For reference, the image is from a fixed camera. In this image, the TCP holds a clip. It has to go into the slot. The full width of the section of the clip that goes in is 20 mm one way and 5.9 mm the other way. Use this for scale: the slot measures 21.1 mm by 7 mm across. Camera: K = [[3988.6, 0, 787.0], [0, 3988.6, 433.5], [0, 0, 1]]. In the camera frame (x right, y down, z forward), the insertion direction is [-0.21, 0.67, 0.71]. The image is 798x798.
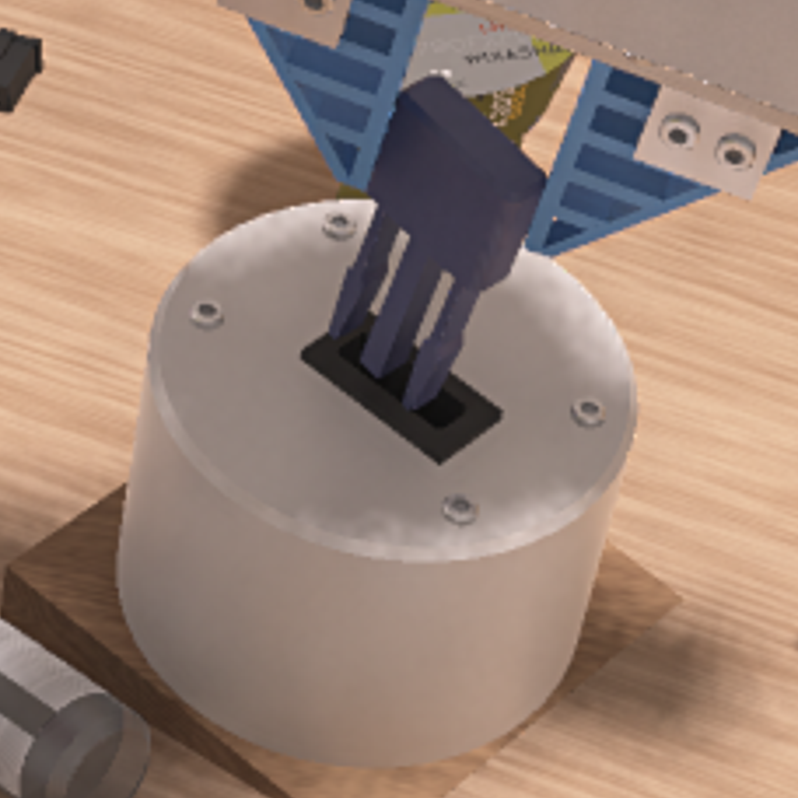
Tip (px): [381, 363]
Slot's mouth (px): [402, 380]
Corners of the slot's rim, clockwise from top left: [334, 351], [365, 329], [470, 409], [439, 432]
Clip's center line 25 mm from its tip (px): [426, 255]
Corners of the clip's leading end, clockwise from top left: [326, 331], [354, 315], [437, 395], [409, 412]
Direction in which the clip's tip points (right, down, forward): [-0.33, 0.60, 0.73]
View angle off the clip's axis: 42 degrees
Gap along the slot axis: 1 mm
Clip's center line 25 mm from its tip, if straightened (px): [406, 244]
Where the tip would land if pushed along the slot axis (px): [380, 369]

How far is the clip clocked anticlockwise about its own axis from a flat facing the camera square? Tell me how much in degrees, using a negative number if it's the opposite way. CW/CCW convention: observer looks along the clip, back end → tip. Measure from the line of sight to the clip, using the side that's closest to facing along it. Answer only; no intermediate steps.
-29

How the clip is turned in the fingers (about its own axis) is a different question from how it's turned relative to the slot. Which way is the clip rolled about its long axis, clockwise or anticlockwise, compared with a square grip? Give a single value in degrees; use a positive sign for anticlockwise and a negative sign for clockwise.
-30

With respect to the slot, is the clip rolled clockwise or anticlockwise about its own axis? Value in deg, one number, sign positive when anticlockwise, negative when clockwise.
-3

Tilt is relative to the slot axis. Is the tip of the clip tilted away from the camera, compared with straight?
Yes

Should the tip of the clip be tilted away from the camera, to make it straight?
No

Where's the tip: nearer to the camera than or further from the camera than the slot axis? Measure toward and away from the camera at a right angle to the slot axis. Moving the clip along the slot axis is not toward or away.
Further

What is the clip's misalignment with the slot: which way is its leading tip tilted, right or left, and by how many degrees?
Left, 7 degrees

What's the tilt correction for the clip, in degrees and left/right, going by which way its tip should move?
7° right
